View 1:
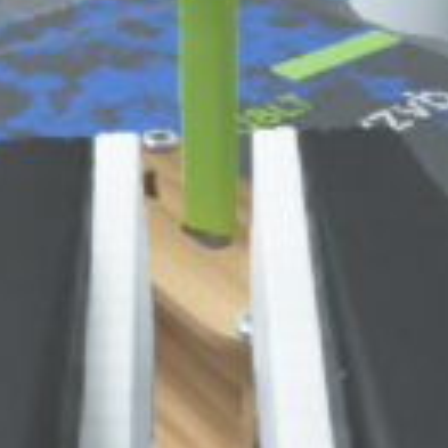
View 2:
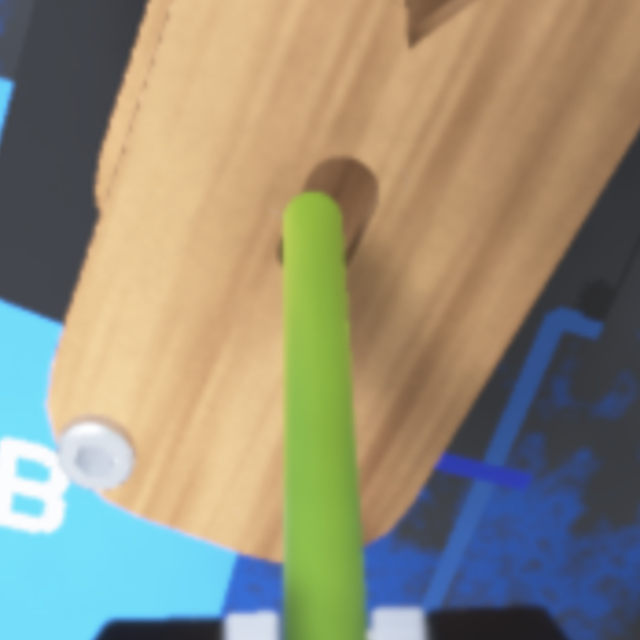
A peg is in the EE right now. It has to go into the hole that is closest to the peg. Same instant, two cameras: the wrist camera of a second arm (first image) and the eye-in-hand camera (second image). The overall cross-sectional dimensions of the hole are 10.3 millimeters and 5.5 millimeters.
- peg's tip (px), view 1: [209, 228]
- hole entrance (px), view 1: [206, 233]
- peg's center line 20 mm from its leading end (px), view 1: [208, 106]
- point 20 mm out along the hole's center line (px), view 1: [212, 117]
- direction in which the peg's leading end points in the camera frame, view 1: [0.01, 0.86, 0.51]
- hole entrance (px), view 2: [327, 224]
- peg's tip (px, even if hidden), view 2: [313, 251]
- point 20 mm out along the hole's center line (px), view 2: [323, 384]
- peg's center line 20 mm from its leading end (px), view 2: [317, 394]
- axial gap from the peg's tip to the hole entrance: 1.9 mm
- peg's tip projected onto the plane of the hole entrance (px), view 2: [314, 238]
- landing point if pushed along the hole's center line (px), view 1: [209, 238]
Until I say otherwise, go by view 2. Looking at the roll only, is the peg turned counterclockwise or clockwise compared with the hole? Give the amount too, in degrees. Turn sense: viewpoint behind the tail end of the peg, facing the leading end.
25° counterclockwise
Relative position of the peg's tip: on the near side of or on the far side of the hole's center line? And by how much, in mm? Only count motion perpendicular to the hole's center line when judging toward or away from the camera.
1.1 mm to the far side
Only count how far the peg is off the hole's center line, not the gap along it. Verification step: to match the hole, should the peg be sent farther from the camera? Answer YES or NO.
NO
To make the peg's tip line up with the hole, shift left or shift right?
right
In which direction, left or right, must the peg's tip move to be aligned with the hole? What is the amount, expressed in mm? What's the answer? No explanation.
1.0 mm right
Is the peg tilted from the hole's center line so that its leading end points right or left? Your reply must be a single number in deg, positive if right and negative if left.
-2
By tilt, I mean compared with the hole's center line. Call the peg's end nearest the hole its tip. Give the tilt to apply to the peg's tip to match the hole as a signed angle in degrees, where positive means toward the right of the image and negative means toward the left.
+2°
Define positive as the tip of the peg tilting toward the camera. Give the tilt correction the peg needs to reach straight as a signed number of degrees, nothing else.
5
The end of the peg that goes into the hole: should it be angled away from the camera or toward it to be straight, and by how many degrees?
Toward the camera, 5°
